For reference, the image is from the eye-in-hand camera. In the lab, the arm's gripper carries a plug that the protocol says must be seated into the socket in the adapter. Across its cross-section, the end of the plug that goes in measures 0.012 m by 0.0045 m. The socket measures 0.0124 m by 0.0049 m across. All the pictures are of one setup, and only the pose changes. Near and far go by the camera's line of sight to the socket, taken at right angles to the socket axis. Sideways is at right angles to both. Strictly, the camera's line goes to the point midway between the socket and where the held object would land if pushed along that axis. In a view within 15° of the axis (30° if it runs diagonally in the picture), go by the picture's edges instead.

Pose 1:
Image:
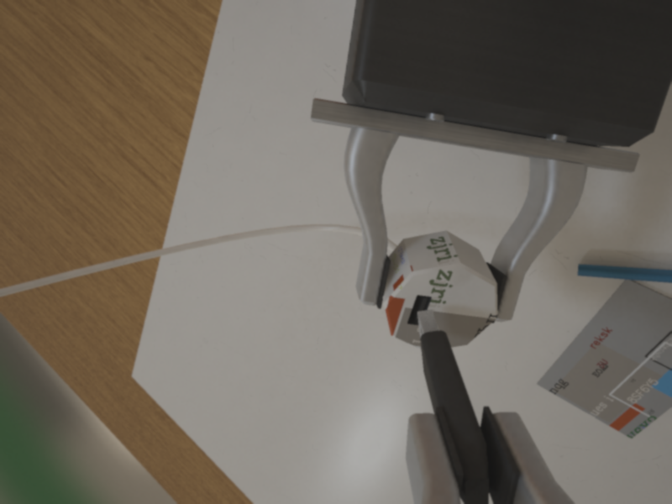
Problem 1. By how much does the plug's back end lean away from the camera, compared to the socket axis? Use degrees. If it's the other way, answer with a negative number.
-3
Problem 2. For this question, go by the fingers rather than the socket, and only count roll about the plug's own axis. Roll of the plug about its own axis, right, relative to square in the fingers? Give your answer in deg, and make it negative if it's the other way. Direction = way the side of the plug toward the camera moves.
-10
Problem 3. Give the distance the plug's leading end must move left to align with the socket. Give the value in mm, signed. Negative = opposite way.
1
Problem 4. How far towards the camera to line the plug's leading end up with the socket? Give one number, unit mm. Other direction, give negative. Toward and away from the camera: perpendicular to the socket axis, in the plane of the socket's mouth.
1
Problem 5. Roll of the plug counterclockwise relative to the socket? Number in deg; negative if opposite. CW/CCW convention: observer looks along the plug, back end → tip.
20
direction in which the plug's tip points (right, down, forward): [-0.01, -0.50, 0.87]

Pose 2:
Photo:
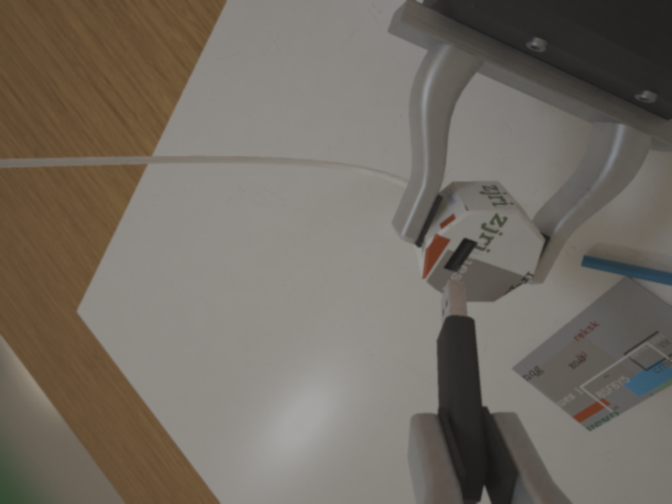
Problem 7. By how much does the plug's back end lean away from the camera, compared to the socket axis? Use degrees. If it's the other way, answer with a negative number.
15
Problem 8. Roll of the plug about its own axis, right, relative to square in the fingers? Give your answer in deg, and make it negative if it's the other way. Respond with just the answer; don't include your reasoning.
-2
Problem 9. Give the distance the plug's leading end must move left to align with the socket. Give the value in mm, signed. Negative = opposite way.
-5
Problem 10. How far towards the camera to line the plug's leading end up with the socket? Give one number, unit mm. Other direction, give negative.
0
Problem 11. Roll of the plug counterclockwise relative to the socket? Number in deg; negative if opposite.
22
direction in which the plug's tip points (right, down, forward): [0.11, -0.80, 0.58]

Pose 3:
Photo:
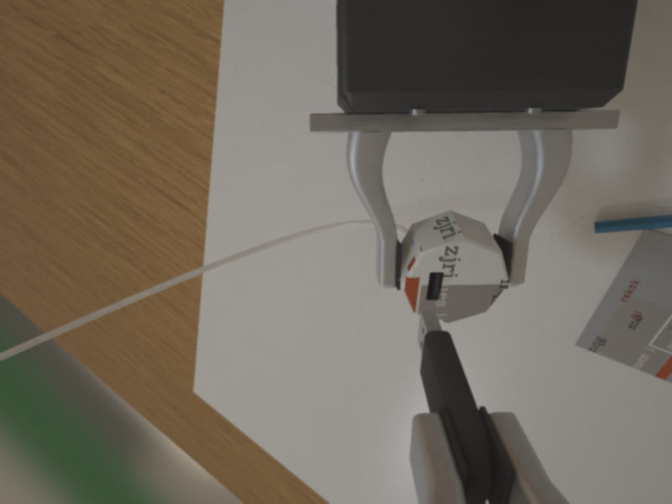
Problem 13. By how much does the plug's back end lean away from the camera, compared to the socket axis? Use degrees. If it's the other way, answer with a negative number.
-3
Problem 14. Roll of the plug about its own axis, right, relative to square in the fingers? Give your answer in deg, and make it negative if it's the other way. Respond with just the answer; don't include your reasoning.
0
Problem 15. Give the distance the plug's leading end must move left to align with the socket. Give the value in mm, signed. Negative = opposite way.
-6
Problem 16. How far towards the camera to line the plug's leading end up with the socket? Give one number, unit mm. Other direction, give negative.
-3
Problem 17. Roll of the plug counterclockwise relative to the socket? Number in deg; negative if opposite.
0
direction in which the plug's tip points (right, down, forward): [-0.01, -0.50, 0.87]

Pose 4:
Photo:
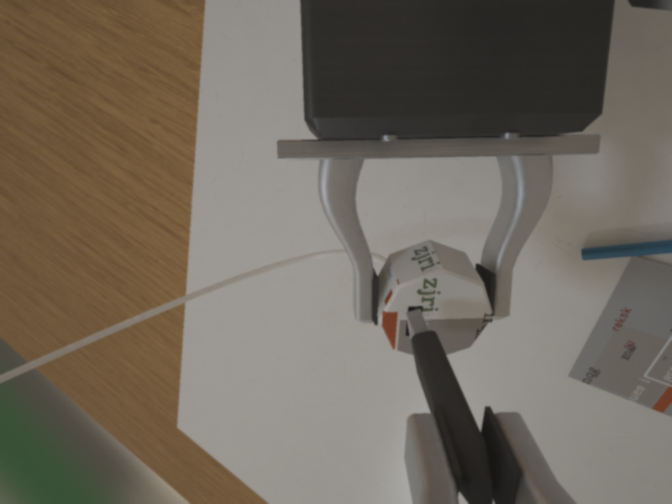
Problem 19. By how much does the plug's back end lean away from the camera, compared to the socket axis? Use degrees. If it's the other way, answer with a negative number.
1
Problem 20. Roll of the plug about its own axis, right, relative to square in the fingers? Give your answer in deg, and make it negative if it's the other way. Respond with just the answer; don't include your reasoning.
-13
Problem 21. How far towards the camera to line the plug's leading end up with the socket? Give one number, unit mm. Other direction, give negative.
-4
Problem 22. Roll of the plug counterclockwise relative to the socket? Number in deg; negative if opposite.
13
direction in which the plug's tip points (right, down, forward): [-0.09, -0.50, 0.86]

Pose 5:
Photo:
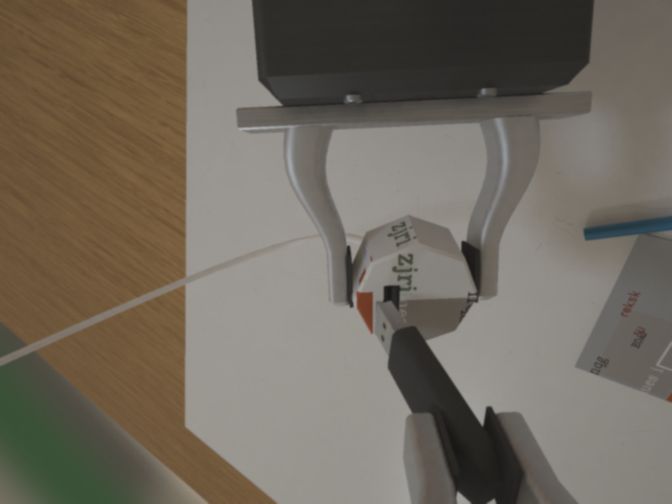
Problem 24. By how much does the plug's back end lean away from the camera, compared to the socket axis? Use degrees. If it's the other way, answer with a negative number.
13
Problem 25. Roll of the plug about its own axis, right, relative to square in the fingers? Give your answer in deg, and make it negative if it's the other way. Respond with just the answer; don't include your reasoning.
2
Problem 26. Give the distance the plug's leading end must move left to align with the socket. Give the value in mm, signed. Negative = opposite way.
-3
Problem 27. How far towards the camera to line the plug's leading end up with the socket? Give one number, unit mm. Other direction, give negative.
1
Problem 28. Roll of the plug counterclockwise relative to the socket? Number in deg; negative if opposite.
-2
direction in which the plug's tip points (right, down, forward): [-0.34, -0.59, 0.73]

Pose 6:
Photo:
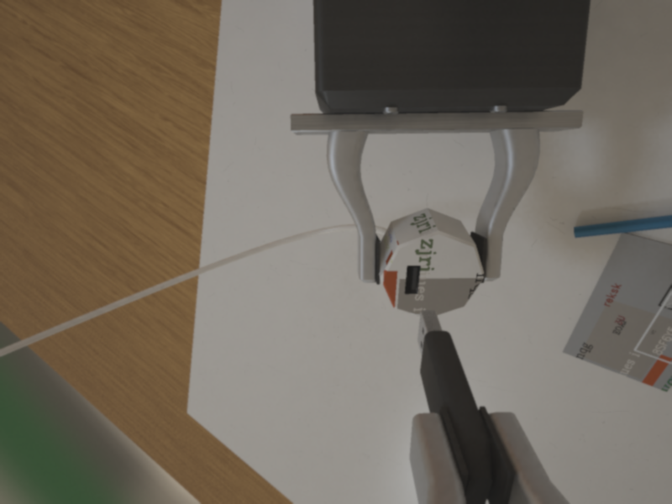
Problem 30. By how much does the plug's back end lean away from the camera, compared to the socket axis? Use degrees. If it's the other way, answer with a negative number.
0
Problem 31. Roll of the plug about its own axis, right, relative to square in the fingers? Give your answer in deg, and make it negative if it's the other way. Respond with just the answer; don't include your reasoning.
0
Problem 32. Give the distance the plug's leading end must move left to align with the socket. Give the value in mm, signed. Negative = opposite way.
0
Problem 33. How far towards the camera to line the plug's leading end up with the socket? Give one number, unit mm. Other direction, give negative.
0
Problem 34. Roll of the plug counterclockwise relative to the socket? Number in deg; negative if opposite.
0
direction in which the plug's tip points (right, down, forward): [-0.01, -0.50, 0.87]

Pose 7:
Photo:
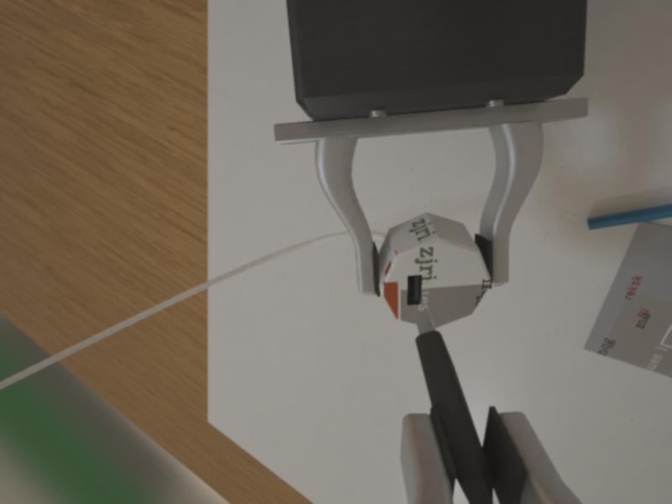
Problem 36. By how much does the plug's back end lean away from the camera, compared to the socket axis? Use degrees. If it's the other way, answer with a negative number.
0
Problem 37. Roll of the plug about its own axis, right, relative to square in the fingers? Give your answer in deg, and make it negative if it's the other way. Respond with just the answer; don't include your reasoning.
-23
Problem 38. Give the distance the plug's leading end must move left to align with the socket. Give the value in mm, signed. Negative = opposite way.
1
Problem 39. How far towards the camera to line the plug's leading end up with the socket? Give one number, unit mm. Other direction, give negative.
2
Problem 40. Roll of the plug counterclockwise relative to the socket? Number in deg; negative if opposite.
19
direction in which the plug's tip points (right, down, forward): [-0.01, -0.51, 0.86]

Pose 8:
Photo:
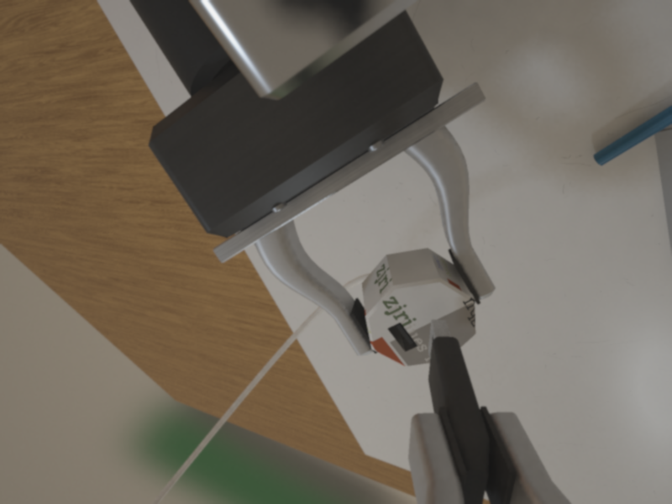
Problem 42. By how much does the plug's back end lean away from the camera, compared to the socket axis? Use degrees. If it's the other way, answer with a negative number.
-7
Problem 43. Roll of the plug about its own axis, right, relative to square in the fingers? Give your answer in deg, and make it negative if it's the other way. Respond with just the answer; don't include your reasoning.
0
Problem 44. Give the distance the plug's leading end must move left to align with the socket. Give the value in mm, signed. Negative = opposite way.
11
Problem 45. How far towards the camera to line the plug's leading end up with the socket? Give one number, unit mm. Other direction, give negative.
-3
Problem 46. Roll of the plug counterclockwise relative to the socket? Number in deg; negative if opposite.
-33
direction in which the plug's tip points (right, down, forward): [0.08, -0.41, 0.91]
